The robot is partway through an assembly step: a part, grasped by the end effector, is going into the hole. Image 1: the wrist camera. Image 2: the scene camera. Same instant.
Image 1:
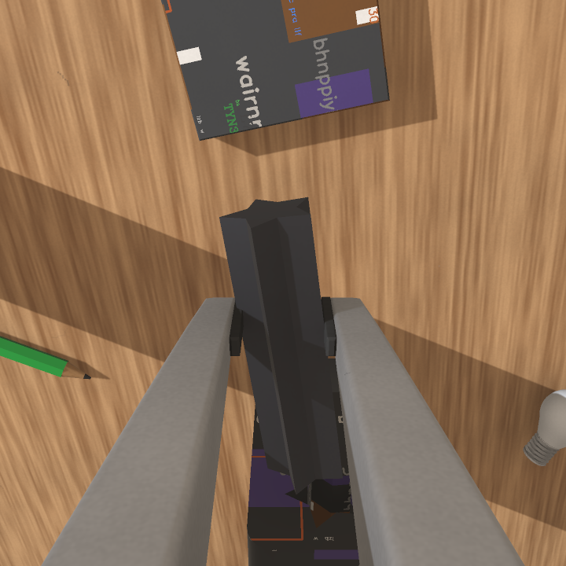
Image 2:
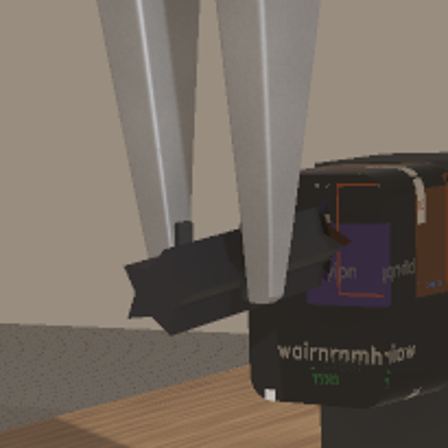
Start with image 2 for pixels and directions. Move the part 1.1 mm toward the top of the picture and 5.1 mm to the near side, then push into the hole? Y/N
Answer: No. That move goes the wrong way. Swing the part's tail end 4° toward the top of the picture and 7° to the far side, pivoting on its leading end. Shift the part 1.1 mm toward the top of the picture and 5.1 mm to the far side. Then slide it straight in.
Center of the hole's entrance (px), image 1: (327, 493)
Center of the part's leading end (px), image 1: (307, 464)
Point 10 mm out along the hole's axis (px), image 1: (328, 465)
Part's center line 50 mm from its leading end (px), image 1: (280, 284)
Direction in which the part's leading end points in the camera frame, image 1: [0.14, 0.90, 0.41]
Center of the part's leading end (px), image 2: (307, 246)
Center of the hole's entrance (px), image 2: (316, 240)
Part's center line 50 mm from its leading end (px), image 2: (196, 280)
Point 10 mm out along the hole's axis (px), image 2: (290, 245)
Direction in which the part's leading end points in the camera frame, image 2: [0.64, -0.29, 0.71]
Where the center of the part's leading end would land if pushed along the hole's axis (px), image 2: (332, 242)
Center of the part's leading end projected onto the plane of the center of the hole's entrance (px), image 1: (307, 492)

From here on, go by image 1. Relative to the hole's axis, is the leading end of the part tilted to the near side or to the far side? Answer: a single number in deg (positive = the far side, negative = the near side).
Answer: -2

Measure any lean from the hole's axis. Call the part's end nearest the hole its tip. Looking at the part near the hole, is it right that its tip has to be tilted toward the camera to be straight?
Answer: No
